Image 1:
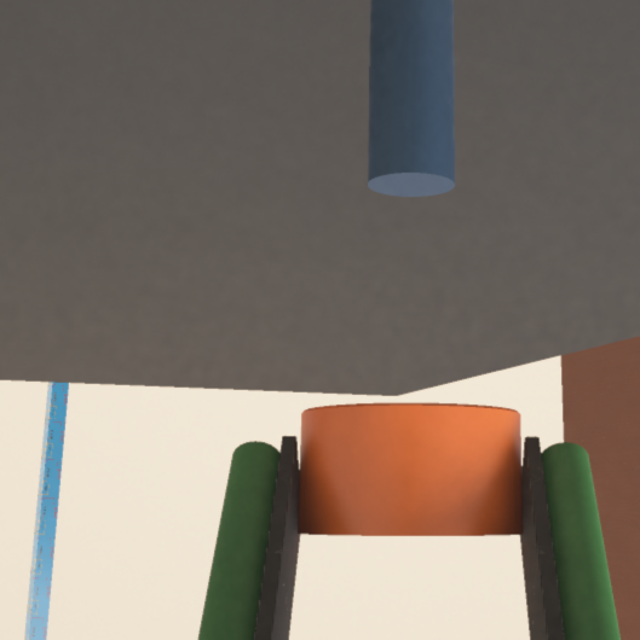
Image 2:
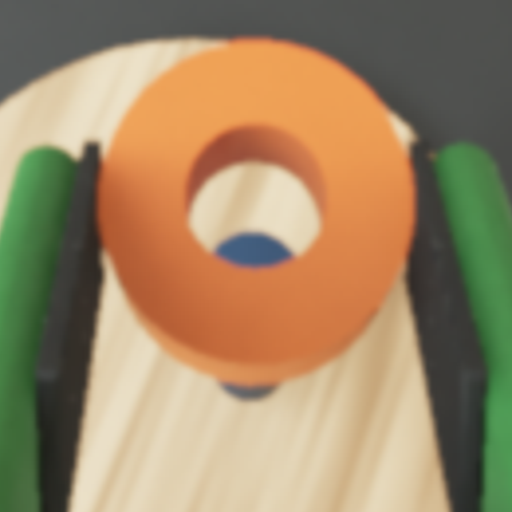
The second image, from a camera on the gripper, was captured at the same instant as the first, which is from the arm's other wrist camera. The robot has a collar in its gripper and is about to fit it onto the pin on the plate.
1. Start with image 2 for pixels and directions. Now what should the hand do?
It's lined up and straight, so guide it straight on.
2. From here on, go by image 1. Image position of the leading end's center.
[411, 412]
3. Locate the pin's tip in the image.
[411, 185]
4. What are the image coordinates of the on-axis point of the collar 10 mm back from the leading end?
[410, 505]
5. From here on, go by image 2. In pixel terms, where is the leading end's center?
[254, 229]
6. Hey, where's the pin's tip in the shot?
[252, 283]
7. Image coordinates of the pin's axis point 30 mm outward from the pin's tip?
[255, 220]
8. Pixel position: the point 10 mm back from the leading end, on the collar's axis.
[255, 202]
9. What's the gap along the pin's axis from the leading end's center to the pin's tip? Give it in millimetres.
26.3 mm
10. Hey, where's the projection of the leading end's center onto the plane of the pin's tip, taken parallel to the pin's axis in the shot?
[252, 283]
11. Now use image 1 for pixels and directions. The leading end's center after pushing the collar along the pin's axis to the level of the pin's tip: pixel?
[412, 185]
